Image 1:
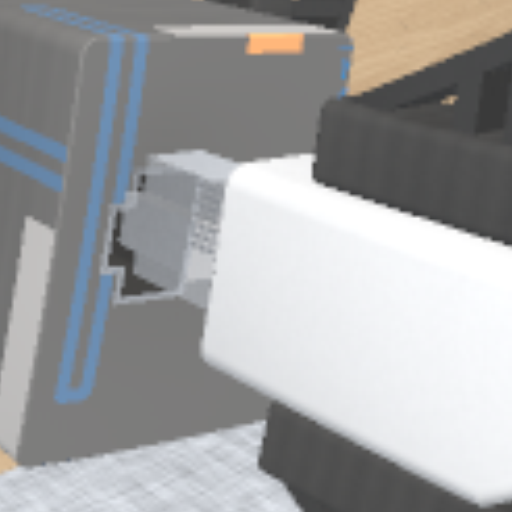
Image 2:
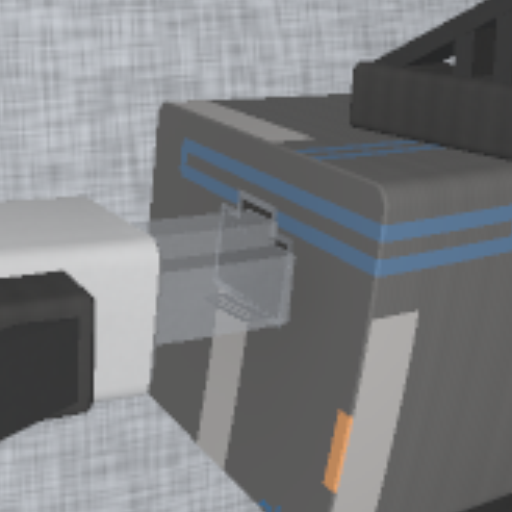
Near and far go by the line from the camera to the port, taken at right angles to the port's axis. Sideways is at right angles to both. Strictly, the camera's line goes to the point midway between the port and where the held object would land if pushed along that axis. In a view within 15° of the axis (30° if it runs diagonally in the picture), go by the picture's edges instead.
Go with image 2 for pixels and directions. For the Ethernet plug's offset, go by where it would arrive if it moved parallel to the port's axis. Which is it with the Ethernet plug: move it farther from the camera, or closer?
Move it farther from the camera, 2 mm.
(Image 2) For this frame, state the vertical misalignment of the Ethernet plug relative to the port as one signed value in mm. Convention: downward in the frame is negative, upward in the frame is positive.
-1 mm
